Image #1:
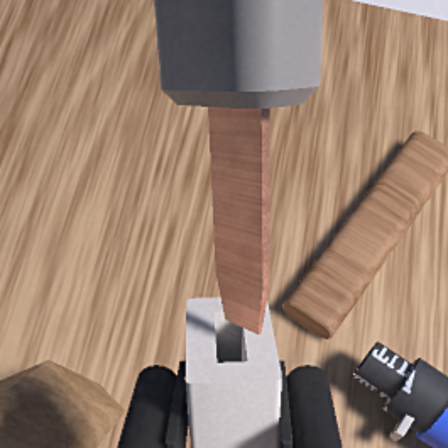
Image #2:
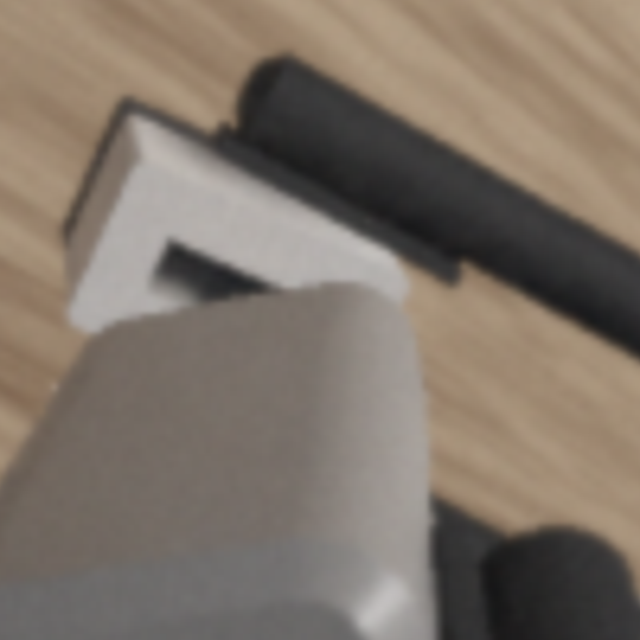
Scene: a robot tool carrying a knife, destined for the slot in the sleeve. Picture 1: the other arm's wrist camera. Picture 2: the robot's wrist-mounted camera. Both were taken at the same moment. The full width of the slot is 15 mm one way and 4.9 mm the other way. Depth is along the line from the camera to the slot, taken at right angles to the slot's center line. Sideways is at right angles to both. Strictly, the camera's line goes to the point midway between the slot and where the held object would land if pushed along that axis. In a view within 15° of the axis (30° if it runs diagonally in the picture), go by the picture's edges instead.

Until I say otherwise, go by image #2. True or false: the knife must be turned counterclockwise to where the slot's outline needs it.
False
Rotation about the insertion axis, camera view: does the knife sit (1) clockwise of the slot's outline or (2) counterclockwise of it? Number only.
2
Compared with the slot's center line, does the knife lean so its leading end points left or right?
Right
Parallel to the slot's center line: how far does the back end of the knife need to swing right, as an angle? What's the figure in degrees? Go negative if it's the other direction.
+7
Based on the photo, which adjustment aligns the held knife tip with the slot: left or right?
Left
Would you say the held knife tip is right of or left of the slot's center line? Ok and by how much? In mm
Right, 2.8 mm
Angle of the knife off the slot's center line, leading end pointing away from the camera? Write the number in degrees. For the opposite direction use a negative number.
+7
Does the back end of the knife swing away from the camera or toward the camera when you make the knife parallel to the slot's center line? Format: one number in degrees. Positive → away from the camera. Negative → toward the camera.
+7
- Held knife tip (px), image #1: [242, 326]
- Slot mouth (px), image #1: [229, 335]
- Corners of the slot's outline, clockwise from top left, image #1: [214, 311], [241, 310], [247, 361], [217, 363]
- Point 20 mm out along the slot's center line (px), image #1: [228, 222]
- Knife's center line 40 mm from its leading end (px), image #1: [235, 43]
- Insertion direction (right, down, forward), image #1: [0.02, 0.78, 0.62]
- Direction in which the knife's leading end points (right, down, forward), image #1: [0.04, 0.88, 0.48]
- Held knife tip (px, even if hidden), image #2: [275, 297]
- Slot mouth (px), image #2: [238, 300]
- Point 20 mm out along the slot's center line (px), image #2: [263, 368]
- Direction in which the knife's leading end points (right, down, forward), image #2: [0.12, -0.31, 0.94]
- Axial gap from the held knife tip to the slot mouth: 3.1 mm
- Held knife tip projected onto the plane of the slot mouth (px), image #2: [271, 288]
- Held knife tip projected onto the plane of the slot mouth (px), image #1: [242, 341]
